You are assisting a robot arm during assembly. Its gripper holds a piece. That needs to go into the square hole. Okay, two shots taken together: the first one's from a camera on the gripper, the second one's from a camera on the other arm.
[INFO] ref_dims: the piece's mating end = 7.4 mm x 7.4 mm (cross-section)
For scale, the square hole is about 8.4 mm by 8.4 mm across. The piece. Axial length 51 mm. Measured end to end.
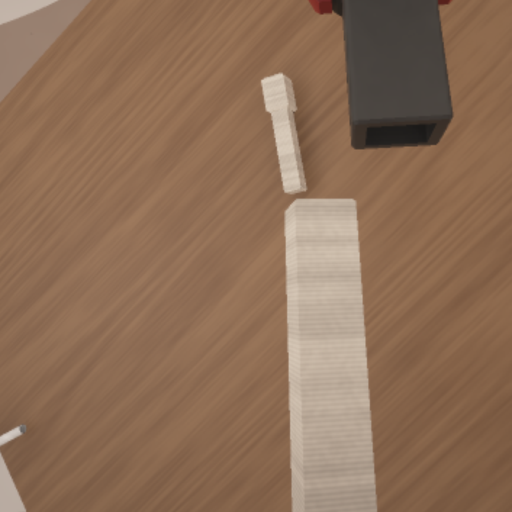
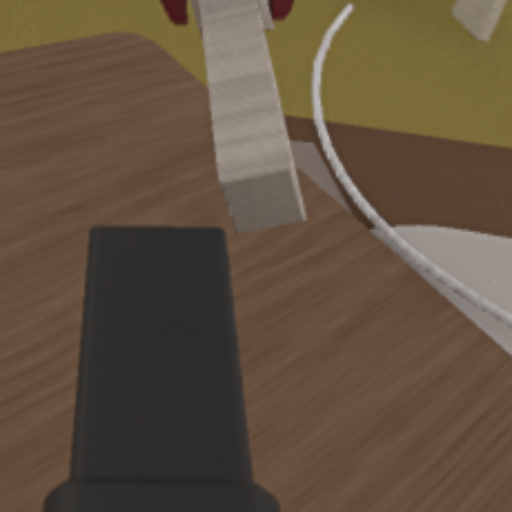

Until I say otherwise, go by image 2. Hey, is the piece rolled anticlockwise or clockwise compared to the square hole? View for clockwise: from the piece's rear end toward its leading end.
Clockwise

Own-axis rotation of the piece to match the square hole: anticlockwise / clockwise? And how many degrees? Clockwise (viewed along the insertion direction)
16 deg anticlockwise
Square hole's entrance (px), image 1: [398, 135]
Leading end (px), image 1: [318, 203]
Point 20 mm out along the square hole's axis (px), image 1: [414, 298]
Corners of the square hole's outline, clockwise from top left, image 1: [366, 127], [436, 123], [427, 142], [365, 146]
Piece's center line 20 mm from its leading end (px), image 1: [326, 379]
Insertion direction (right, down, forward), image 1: [-0.03, -0.94, 0.33]
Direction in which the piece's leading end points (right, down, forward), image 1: [-0.03, -0.94, 0.33]
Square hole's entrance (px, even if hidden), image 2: [157, 274]
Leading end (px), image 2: [263, 202]
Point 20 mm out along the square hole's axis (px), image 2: [155, 125]
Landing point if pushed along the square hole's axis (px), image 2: [275, 273]
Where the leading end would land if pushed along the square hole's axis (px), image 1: [315, 139]

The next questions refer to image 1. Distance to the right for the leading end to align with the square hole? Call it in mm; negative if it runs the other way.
11

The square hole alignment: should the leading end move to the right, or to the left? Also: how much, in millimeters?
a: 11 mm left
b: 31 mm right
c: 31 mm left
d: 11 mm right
d
